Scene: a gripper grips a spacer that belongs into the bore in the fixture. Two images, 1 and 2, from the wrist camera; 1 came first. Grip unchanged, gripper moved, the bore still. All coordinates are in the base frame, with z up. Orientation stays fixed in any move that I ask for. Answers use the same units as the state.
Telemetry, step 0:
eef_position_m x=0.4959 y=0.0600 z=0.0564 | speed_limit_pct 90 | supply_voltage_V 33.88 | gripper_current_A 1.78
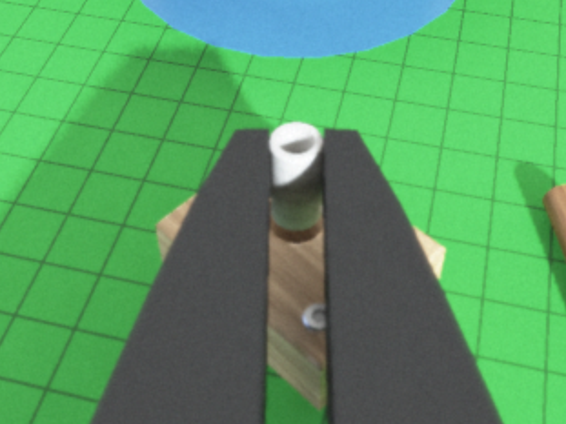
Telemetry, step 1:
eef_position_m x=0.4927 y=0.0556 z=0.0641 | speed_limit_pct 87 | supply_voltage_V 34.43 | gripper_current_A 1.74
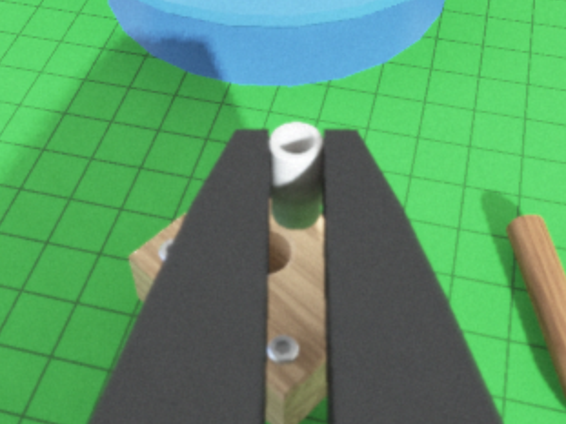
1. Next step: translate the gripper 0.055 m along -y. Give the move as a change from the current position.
x=0.0000 y=-0.0550 z=0.0000

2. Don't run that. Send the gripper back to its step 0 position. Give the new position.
x=0.4959 y=0.0600 z=0.0564

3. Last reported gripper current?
1.74 A
